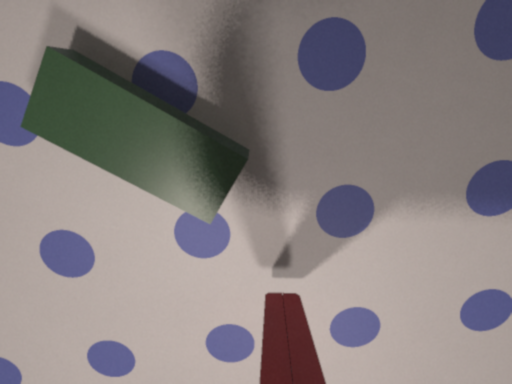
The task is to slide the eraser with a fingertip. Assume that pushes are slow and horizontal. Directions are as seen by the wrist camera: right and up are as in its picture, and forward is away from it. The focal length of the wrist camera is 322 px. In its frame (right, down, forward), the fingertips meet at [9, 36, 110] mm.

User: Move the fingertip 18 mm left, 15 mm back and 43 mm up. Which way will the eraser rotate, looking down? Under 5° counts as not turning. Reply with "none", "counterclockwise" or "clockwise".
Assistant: counterclockwise
